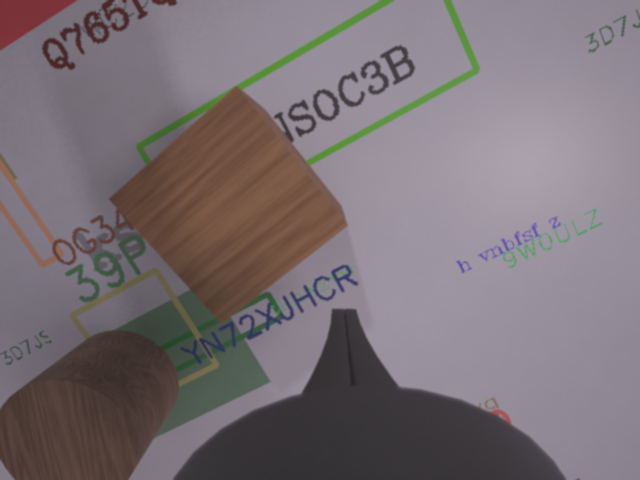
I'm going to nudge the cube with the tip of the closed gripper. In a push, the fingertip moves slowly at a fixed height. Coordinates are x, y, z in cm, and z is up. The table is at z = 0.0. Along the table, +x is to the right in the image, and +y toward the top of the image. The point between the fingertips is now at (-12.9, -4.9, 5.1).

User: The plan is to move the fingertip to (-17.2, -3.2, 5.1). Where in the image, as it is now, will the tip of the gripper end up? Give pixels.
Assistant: (238, 272)

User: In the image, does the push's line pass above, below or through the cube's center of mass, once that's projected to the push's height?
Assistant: Below it

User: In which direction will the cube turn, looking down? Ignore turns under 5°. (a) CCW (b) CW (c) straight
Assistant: b

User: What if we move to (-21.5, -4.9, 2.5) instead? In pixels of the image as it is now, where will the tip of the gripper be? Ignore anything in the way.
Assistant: (164, 291)

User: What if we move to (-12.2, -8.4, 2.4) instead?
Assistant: (354, 357)

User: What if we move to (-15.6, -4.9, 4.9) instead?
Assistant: (279, 310)

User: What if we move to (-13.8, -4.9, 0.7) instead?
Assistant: (322, 280)
